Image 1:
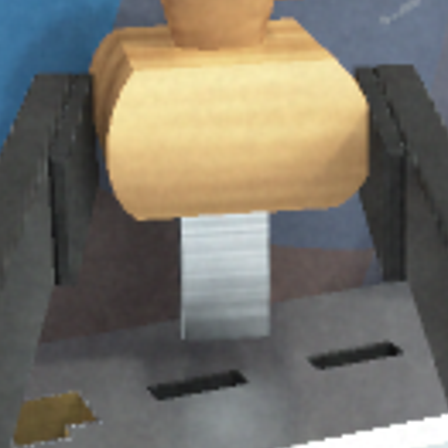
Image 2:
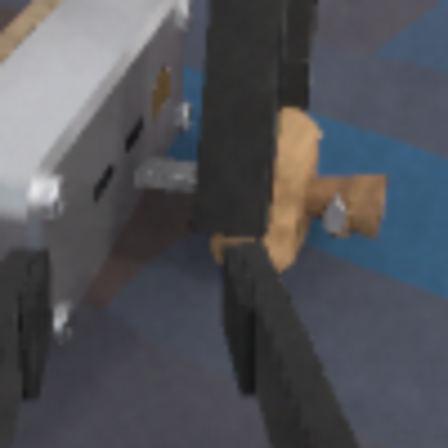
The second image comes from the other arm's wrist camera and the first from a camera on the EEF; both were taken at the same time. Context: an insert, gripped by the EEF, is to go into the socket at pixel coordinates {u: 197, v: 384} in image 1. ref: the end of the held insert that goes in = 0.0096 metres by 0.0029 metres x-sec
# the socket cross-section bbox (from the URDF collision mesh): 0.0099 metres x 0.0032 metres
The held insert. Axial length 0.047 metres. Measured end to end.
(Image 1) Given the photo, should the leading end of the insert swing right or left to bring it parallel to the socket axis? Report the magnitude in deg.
Right, 1°
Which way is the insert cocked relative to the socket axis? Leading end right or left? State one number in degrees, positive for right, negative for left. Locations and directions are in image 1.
-1
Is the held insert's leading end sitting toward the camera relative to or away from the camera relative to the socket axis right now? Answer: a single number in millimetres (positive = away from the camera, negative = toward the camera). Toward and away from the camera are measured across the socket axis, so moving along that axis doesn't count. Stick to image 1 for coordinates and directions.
6
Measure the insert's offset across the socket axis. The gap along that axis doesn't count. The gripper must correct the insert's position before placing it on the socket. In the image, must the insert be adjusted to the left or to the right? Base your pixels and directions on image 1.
To the left
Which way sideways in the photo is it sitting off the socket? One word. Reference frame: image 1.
right
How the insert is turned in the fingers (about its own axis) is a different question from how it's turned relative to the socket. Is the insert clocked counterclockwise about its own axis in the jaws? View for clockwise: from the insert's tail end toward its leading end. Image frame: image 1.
Yes
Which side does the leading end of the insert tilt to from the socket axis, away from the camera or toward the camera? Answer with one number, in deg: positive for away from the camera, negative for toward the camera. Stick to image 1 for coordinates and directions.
1
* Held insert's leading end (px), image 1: (225, 334)
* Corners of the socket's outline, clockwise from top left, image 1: (148, 387), (235, 370), (247, 382), (158, 399)
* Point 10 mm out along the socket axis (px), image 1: (194, 296)
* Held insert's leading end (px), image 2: (141, 170)
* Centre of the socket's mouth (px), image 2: (134, 134)
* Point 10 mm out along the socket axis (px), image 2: (183, 141)
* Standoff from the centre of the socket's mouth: 3 mm
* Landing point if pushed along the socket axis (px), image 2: (127, 168)
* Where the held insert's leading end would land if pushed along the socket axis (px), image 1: (226, 358)
